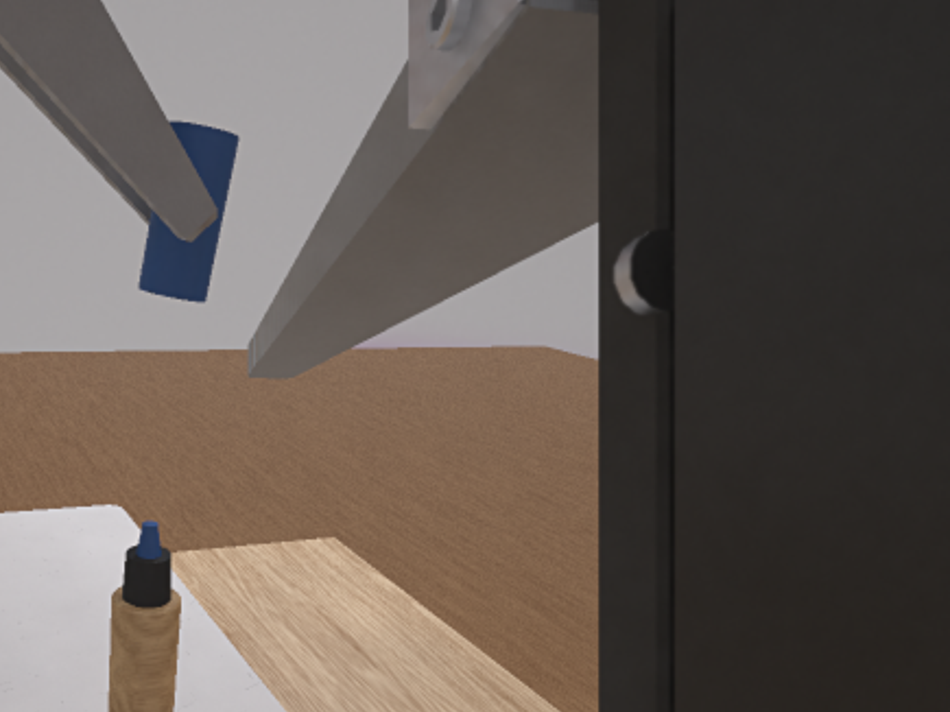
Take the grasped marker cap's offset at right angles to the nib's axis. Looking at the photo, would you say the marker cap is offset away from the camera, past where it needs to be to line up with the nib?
Yes

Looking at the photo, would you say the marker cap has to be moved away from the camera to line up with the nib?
No

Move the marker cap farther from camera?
No

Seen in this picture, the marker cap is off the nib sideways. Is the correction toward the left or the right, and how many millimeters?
Toward the left, 2.6 mm

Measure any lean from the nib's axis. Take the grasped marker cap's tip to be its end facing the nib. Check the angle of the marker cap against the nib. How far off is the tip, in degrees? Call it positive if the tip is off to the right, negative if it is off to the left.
-7.9°

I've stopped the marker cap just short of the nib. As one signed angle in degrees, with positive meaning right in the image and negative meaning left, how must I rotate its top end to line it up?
-7.9°

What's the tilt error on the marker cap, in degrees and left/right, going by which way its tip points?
7.9° left
